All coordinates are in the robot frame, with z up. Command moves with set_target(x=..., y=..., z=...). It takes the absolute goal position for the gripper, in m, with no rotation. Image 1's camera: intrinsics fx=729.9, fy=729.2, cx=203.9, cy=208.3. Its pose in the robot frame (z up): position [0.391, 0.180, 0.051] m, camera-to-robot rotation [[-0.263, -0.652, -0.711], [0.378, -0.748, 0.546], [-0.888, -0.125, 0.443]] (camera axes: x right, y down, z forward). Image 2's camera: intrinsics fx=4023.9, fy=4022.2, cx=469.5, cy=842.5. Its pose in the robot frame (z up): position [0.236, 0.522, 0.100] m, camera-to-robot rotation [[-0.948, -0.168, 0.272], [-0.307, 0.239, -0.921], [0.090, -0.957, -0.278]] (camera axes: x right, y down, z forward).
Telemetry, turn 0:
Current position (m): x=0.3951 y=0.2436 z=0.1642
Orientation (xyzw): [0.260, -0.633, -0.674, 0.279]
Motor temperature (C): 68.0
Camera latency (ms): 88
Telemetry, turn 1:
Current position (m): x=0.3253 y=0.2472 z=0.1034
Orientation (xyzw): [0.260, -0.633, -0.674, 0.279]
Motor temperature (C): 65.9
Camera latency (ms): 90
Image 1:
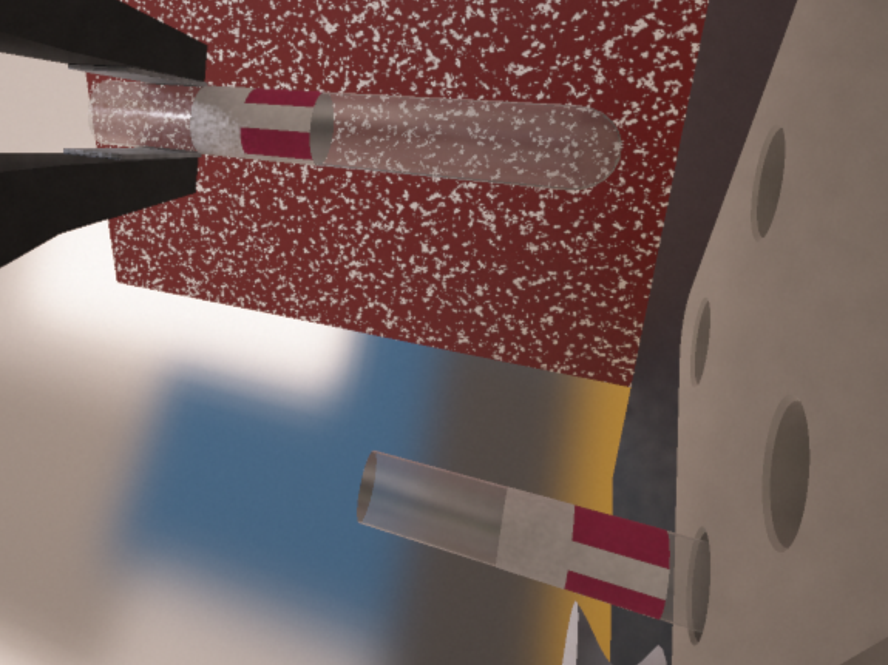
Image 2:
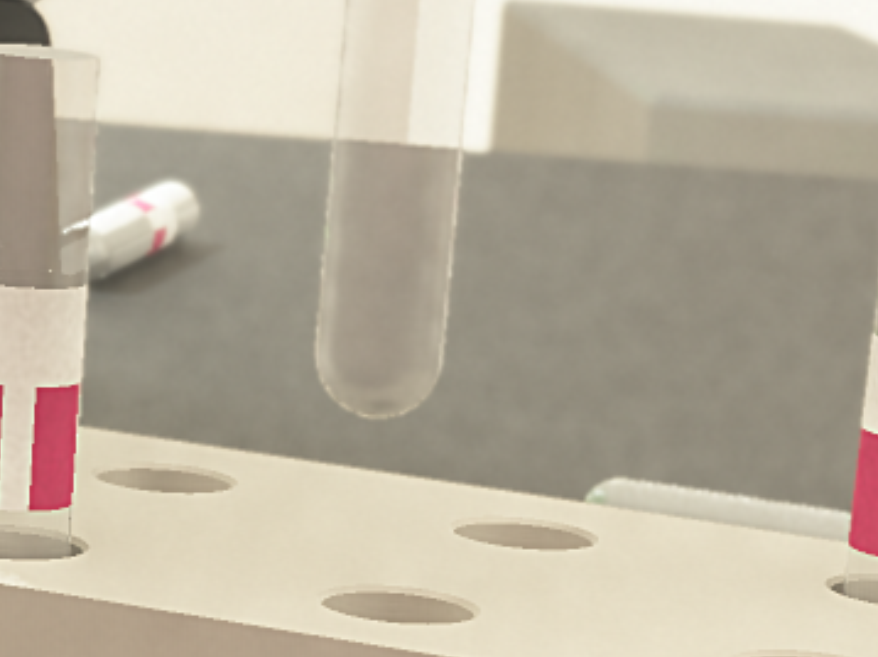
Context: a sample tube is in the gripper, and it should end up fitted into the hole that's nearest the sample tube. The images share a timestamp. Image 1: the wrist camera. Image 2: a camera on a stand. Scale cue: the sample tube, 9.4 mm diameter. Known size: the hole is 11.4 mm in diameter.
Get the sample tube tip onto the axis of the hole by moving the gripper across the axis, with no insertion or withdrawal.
set_target(x=0.3219, y=0.2478, z=0.1034)
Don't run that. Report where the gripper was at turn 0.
x=0.3951 y=0.2436 z=0.1642
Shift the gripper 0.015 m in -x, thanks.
set_target(x=0.3103, y=0.2472, z=0.1034)
